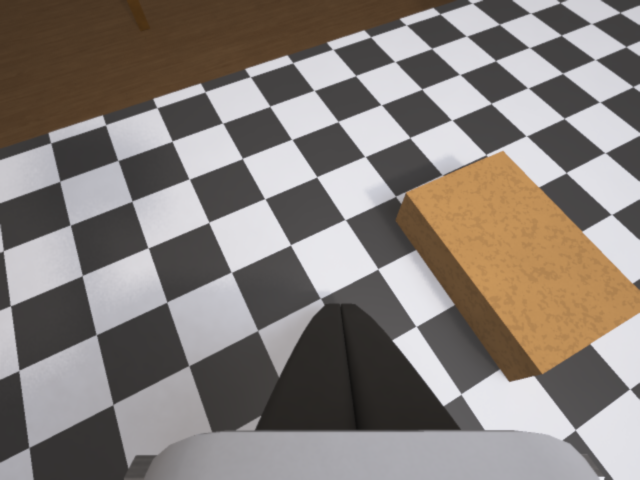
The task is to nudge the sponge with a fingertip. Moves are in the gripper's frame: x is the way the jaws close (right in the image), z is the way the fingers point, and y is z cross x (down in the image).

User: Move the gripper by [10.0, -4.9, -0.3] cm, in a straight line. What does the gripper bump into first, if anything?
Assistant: Nothing

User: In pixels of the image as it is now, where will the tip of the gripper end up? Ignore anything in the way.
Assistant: [614, 197]

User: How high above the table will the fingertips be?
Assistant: 5.3 cm
